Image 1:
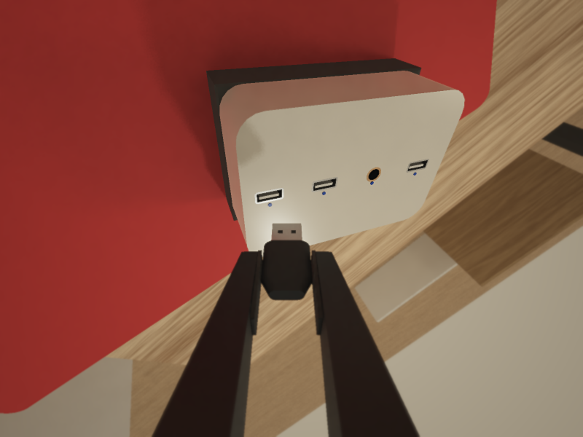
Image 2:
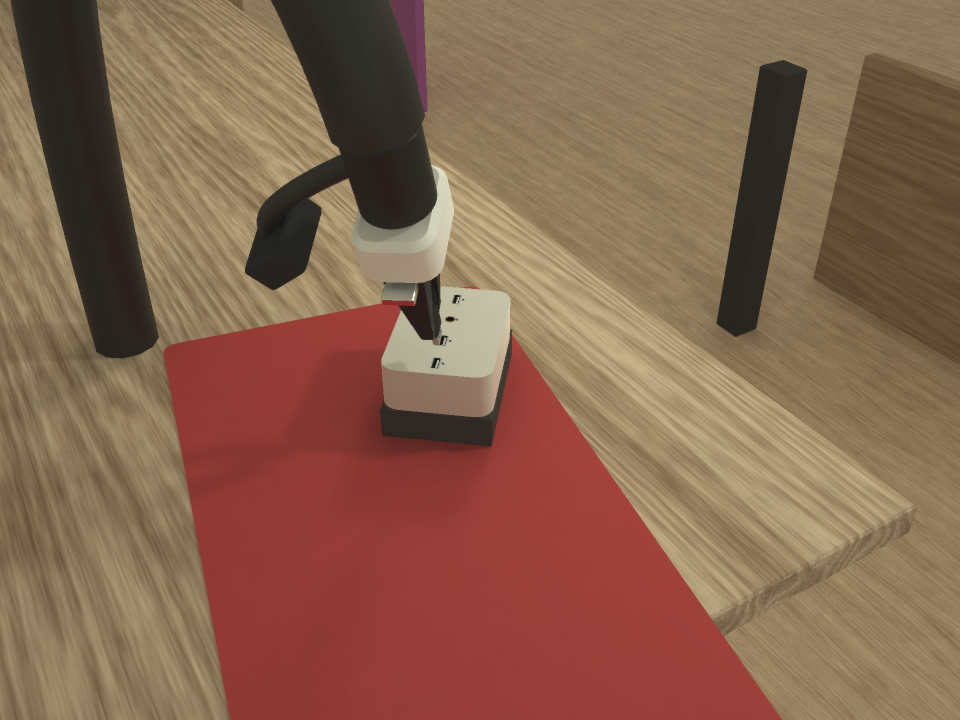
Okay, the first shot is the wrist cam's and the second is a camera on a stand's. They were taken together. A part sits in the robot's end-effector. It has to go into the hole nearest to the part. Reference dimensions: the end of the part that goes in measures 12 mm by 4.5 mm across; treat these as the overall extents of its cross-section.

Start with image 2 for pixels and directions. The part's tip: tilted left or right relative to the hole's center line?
Right

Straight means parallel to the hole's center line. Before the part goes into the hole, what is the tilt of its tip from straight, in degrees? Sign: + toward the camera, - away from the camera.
-19°

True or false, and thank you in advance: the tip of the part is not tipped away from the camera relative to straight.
False

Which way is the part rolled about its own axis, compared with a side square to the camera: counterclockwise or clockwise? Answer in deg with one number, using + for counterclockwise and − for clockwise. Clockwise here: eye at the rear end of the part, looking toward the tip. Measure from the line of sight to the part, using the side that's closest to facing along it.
-21

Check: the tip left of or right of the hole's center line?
Right

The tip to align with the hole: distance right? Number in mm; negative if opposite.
-1.9

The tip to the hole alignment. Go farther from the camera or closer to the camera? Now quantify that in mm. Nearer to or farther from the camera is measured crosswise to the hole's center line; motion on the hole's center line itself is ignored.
Closer, 0.5 mm
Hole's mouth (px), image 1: (269, 195)
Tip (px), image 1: (286, 227)
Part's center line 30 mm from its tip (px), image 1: (286, 284)
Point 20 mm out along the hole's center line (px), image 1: (284, 223)
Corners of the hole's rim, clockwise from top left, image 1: (256, 194), (282, 189), (282, 197), (257, 202)
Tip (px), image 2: (437, 338)
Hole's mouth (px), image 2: (435, 363)
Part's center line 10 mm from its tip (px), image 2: (435, 330)
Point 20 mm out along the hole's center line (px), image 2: (435, 340)
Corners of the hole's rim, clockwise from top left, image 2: (434, 357), (440, 358), (437, 368), (430, 367)
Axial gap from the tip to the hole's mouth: 20.9 mm
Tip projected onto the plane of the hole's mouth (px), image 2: (438, 362)
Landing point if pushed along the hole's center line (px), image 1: (271, 198)

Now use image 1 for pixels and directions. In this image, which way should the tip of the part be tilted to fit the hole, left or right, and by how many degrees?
Left, 18 degrees

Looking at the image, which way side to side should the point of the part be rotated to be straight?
Left
